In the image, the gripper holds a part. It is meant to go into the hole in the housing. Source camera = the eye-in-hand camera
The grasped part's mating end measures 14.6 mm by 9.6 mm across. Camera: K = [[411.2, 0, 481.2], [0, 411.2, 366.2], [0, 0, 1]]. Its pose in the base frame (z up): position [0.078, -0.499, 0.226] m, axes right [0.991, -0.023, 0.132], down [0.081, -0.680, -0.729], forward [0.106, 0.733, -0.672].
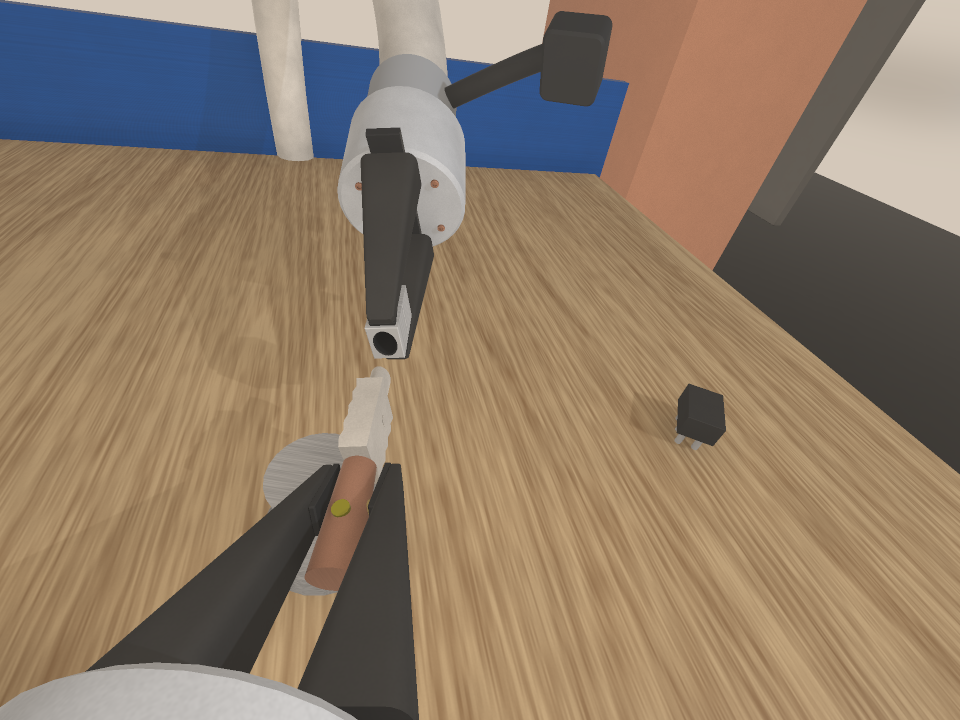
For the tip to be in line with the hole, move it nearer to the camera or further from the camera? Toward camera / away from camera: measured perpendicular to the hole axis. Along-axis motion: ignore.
Nearer
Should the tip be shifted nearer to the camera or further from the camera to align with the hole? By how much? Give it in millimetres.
Nearer, 14 mm
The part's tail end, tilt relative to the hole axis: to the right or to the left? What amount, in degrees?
Left, 1°
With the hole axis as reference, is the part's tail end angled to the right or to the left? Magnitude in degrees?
Left, 1°
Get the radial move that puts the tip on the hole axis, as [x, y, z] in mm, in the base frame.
[1.2, -1.1, 13.9]
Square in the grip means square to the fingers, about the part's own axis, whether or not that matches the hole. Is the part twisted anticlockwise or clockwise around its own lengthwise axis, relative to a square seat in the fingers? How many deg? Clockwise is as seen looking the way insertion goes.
0°
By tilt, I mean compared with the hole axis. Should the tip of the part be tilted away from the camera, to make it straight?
No
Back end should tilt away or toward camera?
away
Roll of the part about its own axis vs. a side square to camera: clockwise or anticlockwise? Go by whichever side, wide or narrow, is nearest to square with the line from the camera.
Anticlockwise
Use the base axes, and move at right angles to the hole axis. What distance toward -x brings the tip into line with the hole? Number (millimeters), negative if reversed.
-1
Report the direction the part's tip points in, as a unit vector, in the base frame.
[0.00, 1.00, -0.04]
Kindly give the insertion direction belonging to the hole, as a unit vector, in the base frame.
[0.00, 1.00, 0.08]
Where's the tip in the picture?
[381, 376]
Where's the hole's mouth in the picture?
[385, 343]
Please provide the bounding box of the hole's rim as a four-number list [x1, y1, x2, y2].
[374, 332, 396, 354]
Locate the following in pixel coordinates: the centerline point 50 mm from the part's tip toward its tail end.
[361, 457]
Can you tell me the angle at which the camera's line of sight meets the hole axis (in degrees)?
45°
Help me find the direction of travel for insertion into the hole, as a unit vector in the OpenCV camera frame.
[-0.01, -0.74, 0.68]
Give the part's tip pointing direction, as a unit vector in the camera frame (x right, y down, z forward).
[-0.02, -0.65, 0.76]
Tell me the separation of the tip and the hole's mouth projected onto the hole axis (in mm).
10 mm
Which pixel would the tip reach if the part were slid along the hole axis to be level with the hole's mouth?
[384, 362]
